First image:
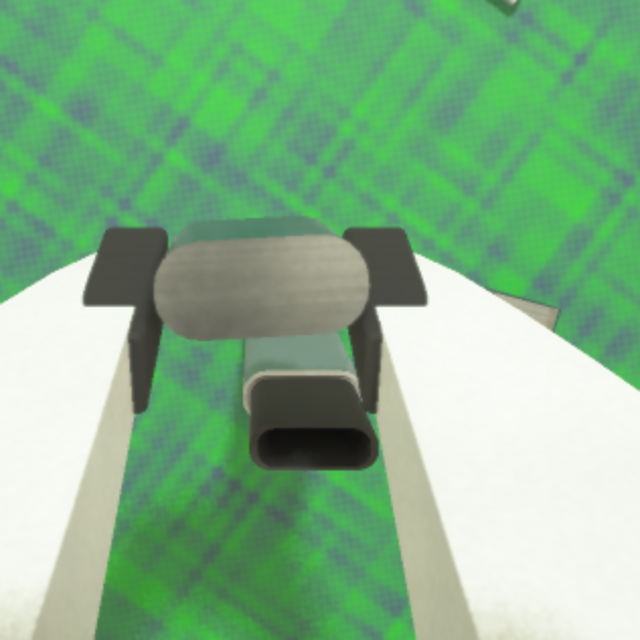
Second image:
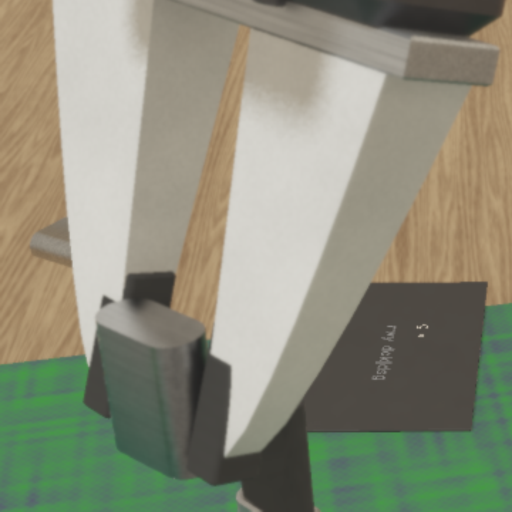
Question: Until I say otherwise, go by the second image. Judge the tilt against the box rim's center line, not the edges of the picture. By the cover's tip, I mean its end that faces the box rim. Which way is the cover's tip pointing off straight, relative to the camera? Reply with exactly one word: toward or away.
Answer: toward
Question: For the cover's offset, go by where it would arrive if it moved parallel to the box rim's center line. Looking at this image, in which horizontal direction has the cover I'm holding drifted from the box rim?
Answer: To the left.
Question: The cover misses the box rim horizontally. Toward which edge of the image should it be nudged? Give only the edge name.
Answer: right
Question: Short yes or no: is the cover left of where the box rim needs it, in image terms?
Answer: Yes
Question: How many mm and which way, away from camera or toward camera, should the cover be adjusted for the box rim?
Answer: 20.8 mm away from the camera.
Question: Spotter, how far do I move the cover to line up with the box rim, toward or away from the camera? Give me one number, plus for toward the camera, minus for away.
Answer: -20.8 mm
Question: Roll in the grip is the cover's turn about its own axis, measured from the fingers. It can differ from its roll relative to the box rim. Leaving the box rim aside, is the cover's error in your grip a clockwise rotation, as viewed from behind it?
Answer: No
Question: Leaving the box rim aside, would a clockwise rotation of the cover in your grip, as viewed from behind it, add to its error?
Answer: No
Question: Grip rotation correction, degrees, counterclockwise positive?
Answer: -3.0°
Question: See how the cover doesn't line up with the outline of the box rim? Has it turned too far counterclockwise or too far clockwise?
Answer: counterclockwise
